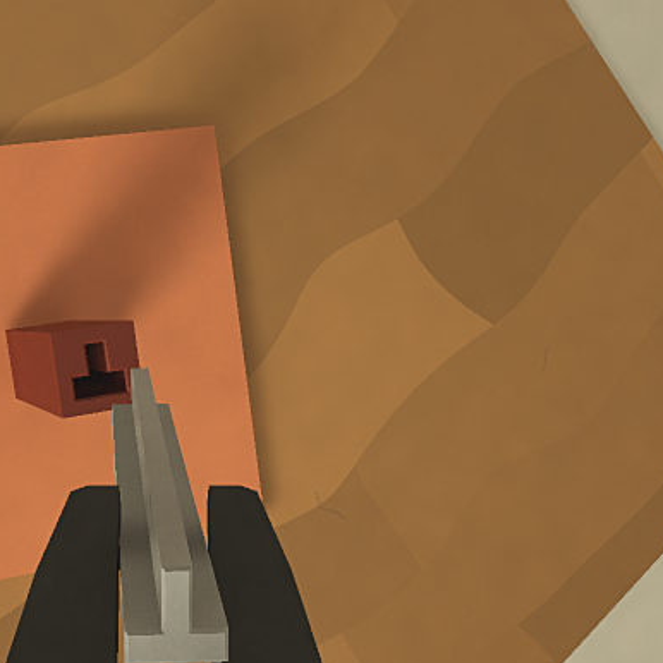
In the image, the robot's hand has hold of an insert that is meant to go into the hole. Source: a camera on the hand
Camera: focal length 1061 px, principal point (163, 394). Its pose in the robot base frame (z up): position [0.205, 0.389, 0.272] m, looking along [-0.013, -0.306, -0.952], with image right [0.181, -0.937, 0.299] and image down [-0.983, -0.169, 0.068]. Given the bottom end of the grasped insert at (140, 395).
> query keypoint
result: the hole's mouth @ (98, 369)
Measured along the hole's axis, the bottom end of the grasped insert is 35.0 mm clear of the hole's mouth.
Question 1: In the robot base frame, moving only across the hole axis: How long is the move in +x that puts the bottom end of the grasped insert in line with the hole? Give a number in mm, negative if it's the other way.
3.2
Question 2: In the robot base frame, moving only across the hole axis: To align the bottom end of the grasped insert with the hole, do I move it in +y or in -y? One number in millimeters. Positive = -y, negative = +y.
0.4
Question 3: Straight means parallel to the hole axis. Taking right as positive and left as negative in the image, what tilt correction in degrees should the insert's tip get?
-13.6°
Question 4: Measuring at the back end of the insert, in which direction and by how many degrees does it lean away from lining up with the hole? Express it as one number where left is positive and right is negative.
+13.6°
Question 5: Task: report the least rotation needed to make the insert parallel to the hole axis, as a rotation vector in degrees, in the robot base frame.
[12, 12, 0]
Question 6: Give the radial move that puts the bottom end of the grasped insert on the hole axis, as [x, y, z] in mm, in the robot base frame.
[3.2, -0.4, 0.0]
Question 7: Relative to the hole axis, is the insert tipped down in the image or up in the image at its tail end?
down
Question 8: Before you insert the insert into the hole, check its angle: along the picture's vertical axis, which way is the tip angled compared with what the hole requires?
Up
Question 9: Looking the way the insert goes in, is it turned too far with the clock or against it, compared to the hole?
With it
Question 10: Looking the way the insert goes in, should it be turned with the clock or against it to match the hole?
Against it
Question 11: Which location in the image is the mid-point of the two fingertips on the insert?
(163, 494)
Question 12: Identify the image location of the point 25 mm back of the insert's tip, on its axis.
(146, 433)
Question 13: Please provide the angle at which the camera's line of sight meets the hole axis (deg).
14.1
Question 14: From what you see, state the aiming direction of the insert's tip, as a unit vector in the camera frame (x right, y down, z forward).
[-0.06, -0.24, 0.97]
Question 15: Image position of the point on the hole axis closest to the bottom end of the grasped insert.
(145, 378)
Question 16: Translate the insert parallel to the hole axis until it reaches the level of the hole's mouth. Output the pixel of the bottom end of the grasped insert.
(93, 383)
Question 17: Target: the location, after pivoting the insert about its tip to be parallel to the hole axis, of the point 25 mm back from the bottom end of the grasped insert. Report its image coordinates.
(184, 406)
